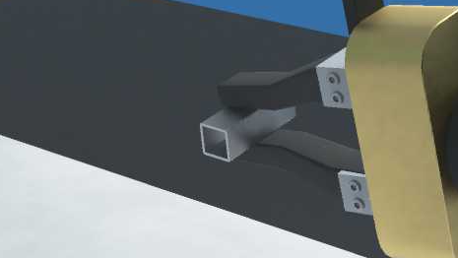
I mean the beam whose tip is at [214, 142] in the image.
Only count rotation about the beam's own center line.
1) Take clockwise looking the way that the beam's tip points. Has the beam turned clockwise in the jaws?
no

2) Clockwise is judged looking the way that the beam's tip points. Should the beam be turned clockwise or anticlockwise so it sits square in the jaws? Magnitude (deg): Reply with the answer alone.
clockwise, 9°

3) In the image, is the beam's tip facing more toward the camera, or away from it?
toward

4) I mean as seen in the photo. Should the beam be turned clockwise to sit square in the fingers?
no
